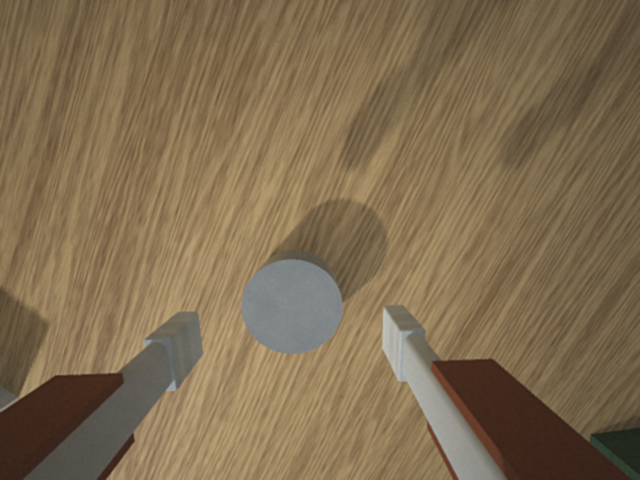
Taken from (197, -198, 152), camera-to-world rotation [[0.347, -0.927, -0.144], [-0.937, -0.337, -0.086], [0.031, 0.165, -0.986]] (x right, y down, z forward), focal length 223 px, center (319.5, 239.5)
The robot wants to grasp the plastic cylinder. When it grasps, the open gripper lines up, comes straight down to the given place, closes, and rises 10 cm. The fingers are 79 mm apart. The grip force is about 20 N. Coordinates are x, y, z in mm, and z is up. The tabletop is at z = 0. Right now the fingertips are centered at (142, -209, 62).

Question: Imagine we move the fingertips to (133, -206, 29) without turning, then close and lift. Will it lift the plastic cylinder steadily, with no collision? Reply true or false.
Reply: false

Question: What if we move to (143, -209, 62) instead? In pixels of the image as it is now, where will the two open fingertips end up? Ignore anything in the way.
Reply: (202, 331) and (383, 325)

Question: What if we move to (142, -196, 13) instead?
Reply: (220, 283) and (342, 280)

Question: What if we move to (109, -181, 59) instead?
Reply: (126, 372) and (299, 365)

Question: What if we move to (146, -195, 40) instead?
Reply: (199, 294) and (349, 290)

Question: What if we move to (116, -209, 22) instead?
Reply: (223, 331) and (348, 327)

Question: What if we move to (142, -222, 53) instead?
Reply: (239, 330) and (401, 324)
